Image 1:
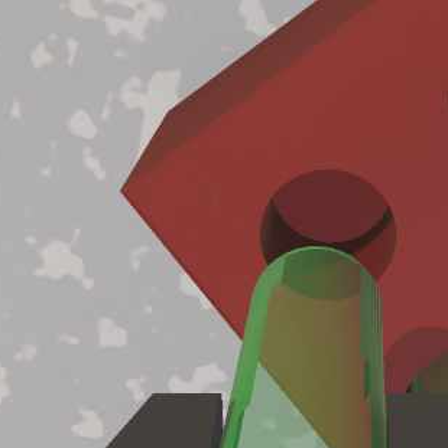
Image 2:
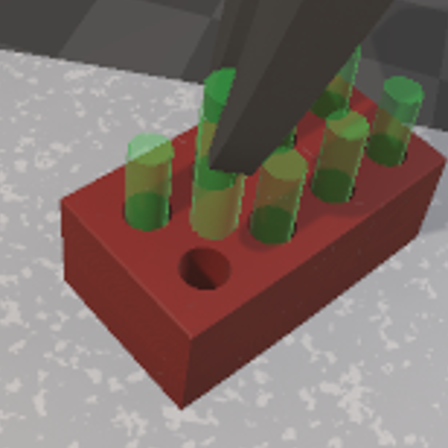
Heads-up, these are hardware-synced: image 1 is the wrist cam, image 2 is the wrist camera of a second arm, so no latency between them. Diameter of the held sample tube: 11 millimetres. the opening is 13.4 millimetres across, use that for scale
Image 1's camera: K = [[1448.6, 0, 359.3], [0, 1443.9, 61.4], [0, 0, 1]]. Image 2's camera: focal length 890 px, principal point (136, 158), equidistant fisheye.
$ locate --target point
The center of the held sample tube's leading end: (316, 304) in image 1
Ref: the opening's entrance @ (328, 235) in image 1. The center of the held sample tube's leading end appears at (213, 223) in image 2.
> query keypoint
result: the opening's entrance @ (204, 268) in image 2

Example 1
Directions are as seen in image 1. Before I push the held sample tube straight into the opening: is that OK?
Yes. It's lined up and straight, so push it straight in.
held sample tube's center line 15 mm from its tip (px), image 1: (310, 373)
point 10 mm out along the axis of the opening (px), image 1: (325, 268)
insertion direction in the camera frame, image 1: [0.00, -0.18, 0.98]
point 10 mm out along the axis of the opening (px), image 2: (208, 242)
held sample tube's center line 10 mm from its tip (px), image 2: (217, 194)
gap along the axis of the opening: 18 mm
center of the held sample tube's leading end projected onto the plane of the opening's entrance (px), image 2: (206, 270)
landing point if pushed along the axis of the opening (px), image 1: (321, 240)
